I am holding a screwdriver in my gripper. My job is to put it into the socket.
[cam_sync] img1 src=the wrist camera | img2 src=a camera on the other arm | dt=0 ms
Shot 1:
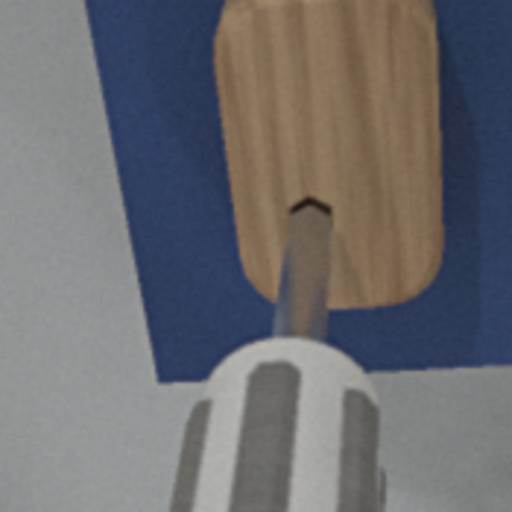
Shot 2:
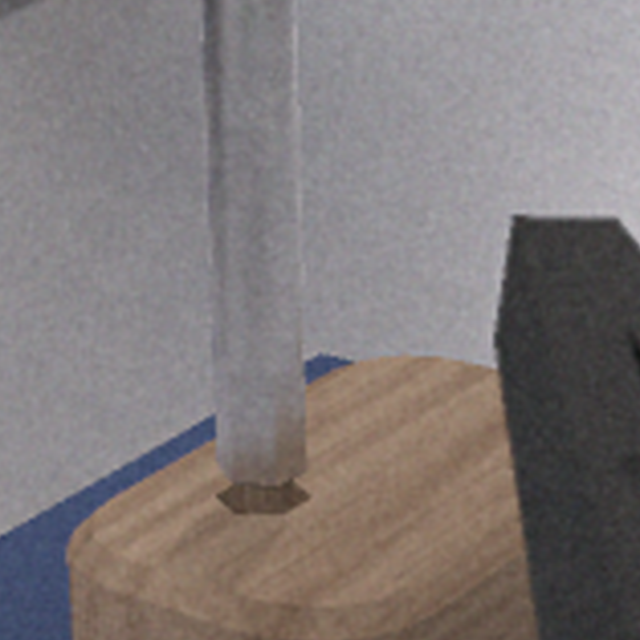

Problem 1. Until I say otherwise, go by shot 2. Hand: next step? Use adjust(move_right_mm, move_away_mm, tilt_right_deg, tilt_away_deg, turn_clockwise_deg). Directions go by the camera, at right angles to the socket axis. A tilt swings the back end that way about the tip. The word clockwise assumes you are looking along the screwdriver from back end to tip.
adjust(0.1, 0.1, 0, 0, -6)
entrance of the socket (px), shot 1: x=310, y=219
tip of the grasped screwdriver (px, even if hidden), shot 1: x=310, y=226
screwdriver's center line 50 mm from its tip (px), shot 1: x=291, y=410
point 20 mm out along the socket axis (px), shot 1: x=304, y=283
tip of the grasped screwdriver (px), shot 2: x=262, y=473
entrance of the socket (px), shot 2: x=263, y=496
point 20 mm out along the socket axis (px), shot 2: x=256, y=266
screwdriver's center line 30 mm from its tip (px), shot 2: x=251, y=120
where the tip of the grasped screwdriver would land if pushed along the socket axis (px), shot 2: x=262, y=497
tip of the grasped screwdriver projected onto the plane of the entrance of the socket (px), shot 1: x=310, y=219
